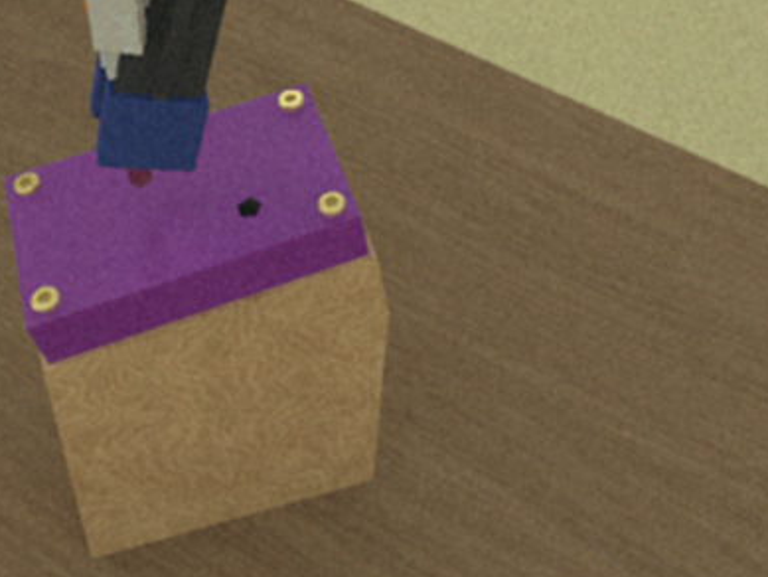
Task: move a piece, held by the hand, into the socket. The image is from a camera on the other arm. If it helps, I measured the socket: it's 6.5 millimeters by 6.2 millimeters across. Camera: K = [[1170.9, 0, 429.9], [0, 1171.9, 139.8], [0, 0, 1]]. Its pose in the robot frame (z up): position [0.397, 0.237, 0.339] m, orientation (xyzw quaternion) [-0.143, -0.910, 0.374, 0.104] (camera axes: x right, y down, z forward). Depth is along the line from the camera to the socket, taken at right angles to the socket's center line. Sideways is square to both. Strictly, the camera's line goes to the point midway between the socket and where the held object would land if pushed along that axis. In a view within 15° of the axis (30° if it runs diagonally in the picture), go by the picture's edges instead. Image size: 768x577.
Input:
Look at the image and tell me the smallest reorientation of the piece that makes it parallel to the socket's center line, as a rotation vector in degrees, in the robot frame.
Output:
[13, 9, -2]
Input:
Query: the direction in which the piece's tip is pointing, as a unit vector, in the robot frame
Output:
[-0.02, -0.23, -0.97]
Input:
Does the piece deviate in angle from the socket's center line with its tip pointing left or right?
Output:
left
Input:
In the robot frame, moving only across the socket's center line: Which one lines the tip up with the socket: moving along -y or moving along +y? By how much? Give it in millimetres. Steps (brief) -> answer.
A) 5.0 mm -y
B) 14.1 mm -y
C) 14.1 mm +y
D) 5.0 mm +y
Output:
Move right ≈ 21.7 mm, along [-0.98, -0.06, 0.18]
Move farther from the camera ≈ -15.4 mm, along [0.05, -1.00, -0.01]
y: 21.7 × -0.06 + -15.4 × -1.0 = 14.1 mm
Final answer: C
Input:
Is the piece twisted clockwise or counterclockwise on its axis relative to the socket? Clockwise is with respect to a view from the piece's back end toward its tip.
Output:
clockwise
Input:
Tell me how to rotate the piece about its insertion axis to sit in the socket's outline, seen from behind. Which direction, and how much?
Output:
Counterclockwise, 21 degrees
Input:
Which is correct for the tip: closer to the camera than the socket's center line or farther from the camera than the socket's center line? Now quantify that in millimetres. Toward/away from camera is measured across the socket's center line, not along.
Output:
15.4 mm farther
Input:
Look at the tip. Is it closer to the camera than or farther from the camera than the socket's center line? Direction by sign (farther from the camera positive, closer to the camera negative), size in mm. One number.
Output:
15.4
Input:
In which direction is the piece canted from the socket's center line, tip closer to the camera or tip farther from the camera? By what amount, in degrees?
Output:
14 degrees farther
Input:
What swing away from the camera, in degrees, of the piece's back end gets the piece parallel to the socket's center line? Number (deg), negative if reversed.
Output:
14
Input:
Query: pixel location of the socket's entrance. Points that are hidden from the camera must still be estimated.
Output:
(249, 207)
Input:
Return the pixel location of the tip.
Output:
(140, 179)
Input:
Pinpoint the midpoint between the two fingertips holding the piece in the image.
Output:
(141, 135)
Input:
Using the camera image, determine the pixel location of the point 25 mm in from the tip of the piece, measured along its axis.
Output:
(133, 122)
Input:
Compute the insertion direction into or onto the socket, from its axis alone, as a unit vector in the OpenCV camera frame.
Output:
[0.09, 0.67, 0.74]
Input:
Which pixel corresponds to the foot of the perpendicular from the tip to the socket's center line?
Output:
(243, 191)
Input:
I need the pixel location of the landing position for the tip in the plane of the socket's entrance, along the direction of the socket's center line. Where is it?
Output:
(147, 195)
